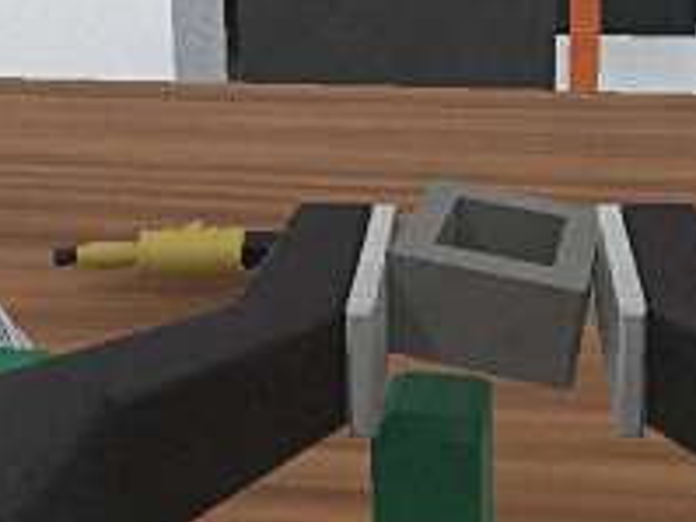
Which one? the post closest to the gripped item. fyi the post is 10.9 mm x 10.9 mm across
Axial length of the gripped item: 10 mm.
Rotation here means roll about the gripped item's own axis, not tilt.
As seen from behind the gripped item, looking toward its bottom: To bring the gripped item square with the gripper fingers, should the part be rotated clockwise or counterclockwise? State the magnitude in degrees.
counterclockwise, 10.3°

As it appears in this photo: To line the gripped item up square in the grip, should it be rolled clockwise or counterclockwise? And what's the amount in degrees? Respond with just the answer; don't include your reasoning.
counterclockwise, 10.3°
